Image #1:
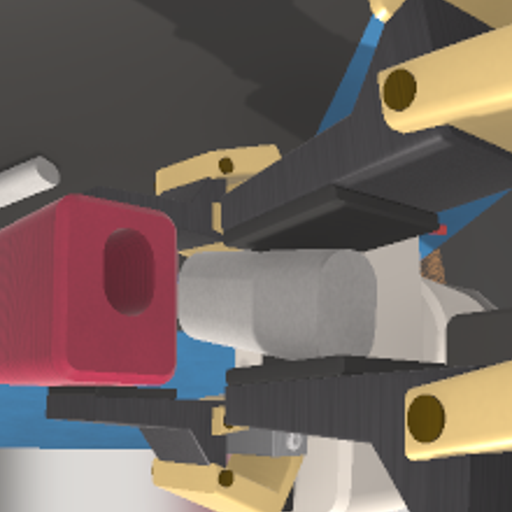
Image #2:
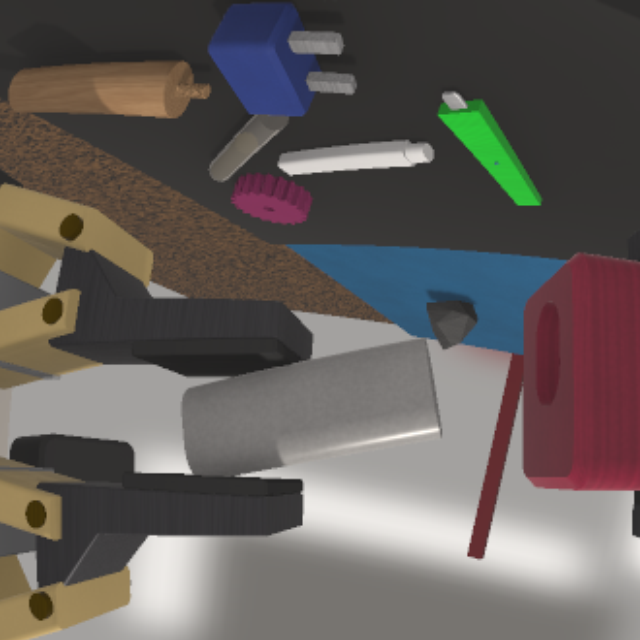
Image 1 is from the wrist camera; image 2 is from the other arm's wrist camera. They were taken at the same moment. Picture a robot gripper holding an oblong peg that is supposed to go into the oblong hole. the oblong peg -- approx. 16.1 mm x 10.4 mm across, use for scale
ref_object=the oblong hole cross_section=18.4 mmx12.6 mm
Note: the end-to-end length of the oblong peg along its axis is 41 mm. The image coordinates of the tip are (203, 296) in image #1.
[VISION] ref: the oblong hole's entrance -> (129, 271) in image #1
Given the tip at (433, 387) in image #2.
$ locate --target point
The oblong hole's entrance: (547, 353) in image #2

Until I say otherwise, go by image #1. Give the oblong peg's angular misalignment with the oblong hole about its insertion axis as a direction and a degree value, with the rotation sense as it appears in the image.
anticlockwise 5 deg

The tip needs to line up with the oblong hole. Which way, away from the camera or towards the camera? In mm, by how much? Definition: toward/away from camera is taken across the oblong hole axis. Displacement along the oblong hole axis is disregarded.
towards, 1 mm

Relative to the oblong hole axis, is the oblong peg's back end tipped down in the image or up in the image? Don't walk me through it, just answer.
down

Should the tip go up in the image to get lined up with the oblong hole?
yes

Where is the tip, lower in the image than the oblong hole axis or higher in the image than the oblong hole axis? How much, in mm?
lower, 8 mm

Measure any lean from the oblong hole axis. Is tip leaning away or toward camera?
away

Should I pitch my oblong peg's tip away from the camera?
No.
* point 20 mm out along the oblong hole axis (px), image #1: (192, 254)
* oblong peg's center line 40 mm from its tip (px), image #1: (344, 310)
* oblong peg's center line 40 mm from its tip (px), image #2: (201, 433)
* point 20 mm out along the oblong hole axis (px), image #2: (429, 346)
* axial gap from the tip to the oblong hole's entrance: 20 mm
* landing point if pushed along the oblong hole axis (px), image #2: (553, 393)
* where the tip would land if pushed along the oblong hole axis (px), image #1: (141, 307)

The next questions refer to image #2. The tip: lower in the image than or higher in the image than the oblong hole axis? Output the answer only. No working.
lower

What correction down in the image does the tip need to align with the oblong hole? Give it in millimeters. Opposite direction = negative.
-6
